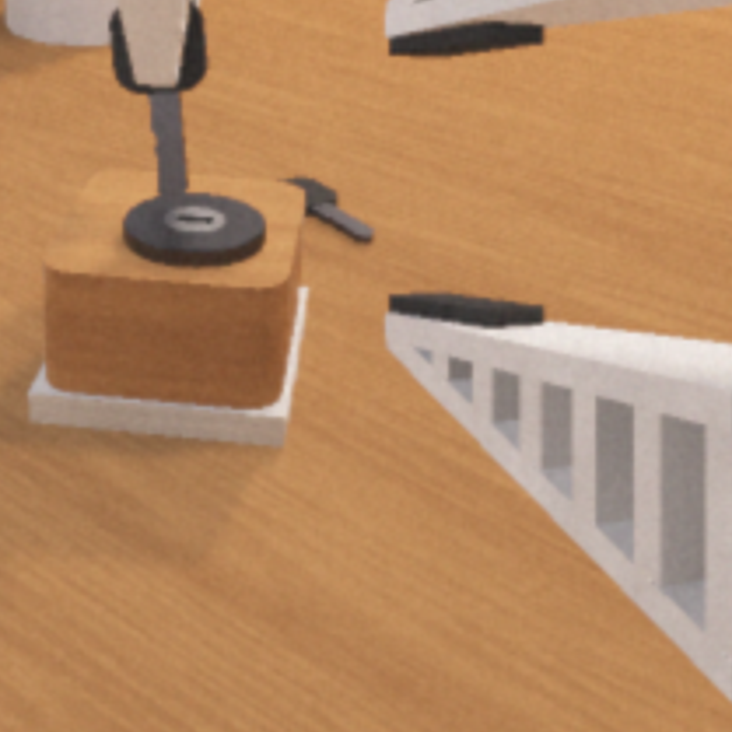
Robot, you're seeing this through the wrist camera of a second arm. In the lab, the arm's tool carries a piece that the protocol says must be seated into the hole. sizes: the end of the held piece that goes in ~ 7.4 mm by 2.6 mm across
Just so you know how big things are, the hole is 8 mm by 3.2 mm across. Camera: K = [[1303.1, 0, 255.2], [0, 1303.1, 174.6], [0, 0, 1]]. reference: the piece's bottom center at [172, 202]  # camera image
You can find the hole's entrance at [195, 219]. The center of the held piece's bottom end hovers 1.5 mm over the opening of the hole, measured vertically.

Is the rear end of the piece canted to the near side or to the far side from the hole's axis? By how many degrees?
9 deg to the far side
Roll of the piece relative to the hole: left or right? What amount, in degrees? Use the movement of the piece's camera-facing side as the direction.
Hard to tell from this view: somewhere between 8 deg left and 41 deg right. I'd look again from closer, or from another side.
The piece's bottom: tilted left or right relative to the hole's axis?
Right
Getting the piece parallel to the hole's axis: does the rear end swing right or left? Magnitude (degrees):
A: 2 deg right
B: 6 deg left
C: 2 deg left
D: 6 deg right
D
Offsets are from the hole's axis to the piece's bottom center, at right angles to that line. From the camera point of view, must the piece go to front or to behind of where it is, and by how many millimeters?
To front, 5.6 mm
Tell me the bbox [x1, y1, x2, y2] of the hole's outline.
[175, 215, 214, 223]
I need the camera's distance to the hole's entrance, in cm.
28.7 cm
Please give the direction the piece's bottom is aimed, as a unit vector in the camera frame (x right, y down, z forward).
[0.07, 0.97, 0.23]
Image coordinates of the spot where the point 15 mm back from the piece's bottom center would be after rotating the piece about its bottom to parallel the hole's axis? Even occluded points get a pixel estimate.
[174, 139]
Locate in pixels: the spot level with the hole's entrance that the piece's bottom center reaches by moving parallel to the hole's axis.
[172, 208]
